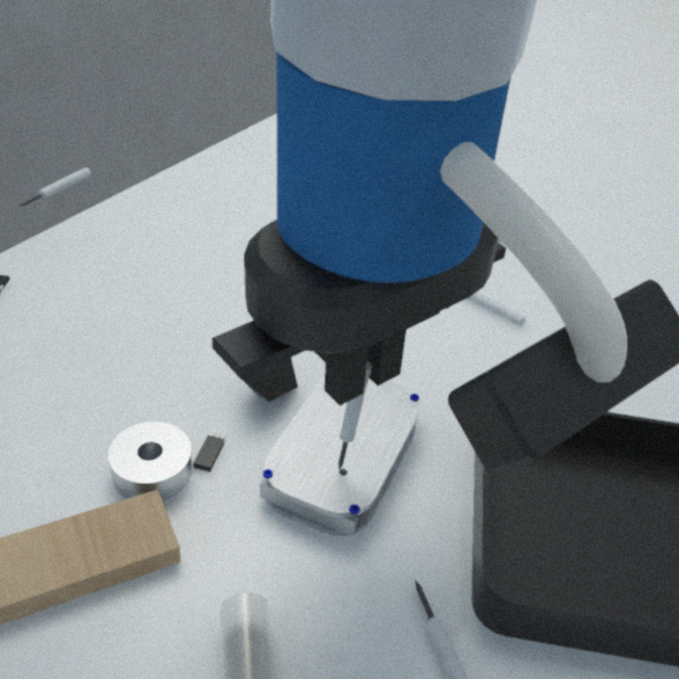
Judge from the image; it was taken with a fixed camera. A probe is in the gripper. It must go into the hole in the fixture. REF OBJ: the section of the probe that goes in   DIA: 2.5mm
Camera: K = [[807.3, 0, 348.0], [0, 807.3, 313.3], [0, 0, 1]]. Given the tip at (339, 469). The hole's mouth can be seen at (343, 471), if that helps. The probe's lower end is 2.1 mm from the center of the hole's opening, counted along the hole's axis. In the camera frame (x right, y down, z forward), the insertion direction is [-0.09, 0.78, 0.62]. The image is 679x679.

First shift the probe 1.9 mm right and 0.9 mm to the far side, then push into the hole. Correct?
Not yet. Tilt the probe's rear end 4.4 degrees left and 3.6 degrees to the near side, pivoting on its tip. Then make that move, and guide it straight in.
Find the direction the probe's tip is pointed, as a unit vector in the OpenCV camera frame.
[-0.17, 0.80, 0.57]
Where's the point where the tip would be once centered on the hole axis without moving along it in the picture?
(343, 468)
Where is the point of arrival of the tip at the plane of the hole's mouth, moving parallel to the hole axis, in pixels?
(338, 472)
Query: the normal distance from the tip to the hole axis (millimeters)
2.1
